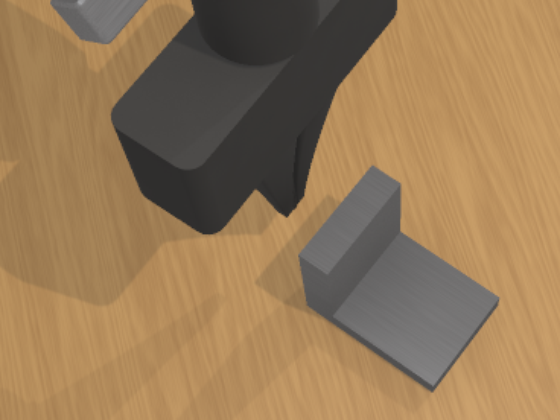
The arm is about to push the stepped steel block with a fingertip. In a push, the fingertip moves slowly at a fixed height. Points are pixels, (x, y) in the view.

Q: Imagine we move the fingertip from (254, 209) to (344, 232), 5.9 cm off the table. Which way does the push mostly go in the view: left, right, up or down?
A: right

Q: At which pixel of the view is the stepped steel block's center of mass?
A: (377, 271)

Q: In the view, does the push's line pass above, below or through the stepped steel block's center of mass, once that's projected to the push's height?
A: Through it

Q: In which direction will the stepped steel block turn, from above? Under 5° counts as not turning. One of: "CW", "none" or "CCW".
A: none
